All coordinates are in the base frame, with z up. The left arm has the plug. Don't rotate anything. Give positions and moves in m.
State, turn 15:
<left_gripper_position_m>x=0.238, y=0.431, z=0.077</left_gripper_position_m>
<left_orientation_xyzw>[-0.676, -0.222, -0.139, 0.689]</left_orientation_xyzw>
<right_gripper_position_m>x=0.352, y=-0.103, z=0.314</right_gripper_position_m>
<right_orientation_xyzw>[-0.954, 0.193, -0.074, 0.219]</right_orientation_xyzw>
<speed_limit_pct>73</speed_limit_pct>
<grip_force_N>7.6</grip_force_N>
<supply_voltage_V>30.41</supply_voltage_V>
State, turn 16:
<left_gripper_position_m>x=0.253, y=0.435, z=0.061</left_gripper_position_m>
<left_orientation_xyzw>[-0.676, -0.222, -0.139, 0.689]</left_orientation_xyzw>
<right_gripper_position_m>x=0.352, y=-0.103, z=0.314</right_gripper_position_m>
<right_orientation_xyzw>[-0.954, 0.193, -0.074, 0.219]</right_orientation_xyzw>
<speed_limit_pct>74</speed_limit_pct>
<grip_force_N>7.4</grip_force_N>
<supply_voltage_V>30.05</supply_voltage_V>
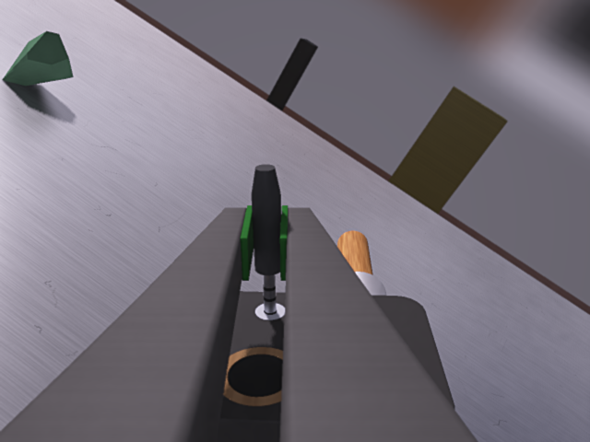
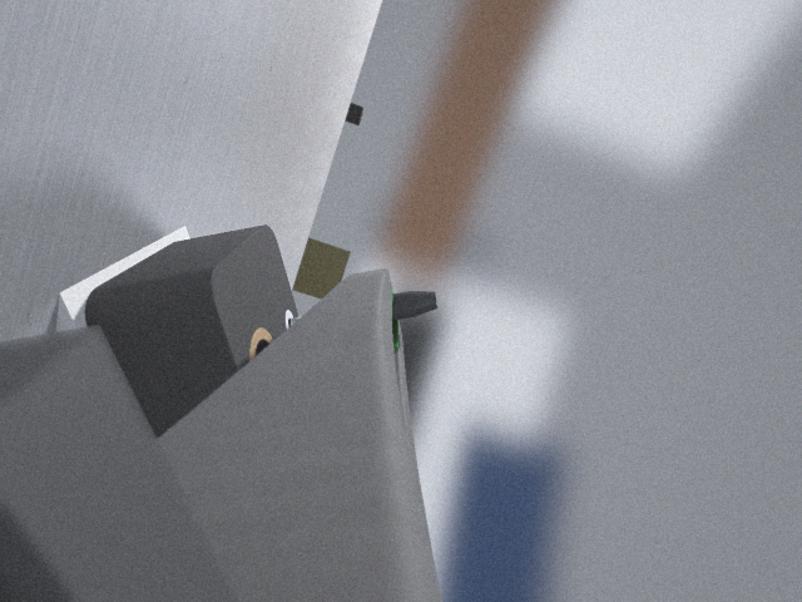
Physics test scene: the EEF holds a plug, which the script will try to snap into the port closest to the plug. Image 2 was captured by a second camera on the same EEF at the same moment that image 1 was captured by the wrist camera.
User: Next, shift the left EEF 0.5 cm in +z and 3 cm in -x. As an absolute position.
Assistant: x=0.223, y=0.435, z=0.066
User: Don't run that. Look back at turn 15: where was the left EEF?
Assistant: x=0.238, y=0.431, z=0.077
